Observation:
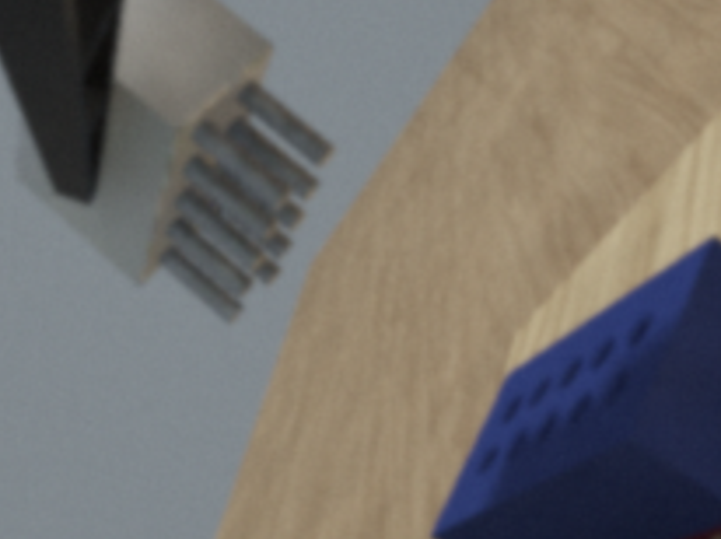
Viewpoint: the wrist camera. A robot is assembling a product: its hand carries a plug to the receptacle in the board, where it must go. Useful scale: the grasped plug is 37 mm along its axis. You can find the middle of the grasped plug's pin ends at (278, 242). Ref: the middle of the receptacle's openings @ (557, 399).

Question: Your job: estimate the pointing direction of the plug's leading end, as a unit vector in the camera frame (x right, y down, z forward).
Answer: [0.74, 0.63, -0.24]

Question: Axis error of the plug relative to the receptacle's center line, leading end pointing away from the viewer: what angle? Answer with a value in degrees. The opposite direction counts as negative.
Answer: -12

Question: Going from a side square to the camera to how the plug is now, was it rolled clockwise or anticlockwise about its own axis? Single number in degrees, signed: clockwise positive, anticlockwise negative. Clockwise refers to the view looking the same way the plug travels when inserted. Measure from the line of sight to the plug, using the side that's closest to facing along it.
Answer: -28

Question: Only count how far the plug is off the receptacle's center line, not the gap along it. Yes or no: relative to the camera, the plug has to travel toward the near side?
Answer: Yes

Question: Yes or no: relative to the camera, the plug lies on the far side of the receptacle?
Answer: Yes

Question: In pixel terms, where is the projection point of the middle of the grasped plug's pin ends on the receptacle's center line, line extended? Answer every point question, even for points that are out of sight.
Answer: (292, 225)

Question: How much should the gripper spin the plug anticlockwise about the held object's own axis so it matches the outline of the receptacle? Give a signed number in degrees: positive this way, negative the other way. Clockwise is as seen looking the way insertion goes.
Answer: 0

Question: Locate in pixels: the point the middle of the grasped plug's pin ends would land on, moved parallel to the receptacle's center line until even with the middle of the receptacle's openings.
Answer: (536, 411)

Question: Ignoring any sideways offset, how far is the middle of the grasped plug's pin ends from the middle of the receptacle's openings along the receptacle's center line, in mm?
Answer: 38.1 mm

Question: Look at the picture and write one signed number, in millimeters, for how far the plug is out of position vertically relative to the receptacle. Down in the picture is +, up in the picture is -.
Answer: +2.6 mm

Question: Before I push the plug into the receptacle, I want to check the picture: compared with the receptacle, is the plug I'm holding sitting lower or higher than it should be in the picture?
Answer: lower

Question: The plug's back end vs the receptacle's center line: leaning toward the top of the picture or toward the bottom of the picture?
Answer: Up

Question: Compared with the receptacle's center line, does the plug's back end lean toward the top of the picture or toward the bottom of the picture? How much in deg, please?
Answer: Up, 7°
